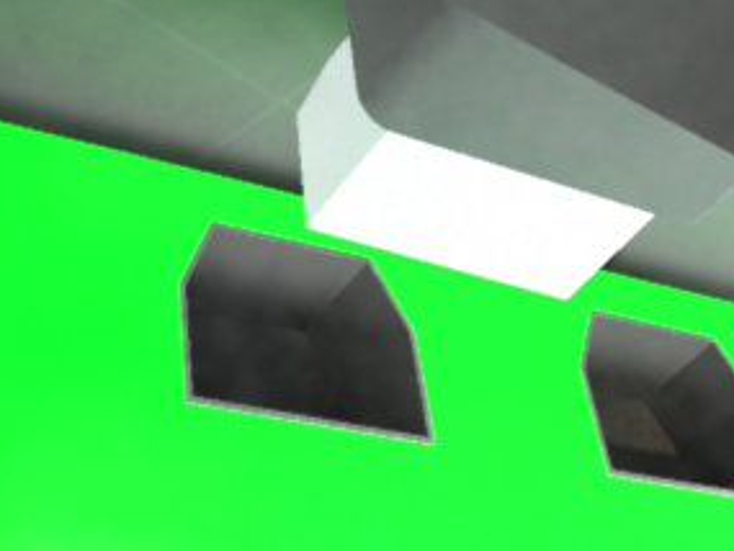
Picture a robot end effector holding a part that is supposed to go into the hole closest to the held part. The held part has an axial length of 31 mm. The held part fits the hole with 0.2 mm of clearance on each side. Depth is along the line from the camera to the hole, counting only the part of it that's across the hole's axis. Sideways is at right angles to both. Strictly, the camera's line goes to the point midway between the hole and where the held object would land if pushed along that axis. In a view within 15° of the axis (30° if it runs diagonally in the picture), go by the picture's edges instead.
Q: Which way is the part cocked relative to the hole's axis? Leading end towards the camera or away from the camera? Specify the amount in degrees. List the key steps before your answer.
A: Leading end at [424, 173]
10 mm back along its center line: [507, 81]
If it were straight, that would be at [507, 81]
The difference has a component of 0.0 px away from the camera
At about 8.68 px/mm, that's 0.0 / 8.68 = 0.0 mm
Its back end leans asin(0.0 / 10) = 0° that way
So: 0°
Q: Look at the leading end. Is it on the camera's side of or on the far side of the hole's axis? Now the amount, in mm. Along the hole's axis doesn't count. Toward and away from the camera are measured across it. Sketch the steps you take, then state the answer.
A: Leading end at [424, 173], hole at [303, 327]
Gap along the axis ≈ 22.6 mm
Pushed straight in, it lands at [263, 353]
Its miss has a component of 46.1 px towards the camera
Scale that way ≈ 9.76 px/mm
Offset = 46.1 / 9.76 = 4.7 mm
So: Camera's side, 4.7 mm
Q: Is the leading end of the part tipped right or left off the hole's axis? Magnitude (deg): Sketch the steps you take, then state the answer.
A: Leading end at [424, 173]
10 mm back along its center line: [507, 81]
If it were straight, that would be at [507, 81]
The difference has a component of 0.0 px right
At about 15.76 px/mm, that's 0.0 / 15.76 = 0.0 mm
Its back end leans asin(0.0 / 10) = 0° that way
So: 0°
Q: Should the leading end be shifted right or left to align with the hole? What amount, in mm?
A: Right, 0.9 mm
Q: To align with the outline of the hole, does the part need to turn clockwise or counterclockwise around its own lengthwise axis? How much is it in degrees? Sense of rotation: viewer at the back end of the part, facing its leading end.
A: Counterclockwise, 2°
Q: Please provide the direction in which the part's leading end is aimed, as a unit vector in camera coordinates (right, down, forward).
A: [-0.52, 0.68, 0.51]
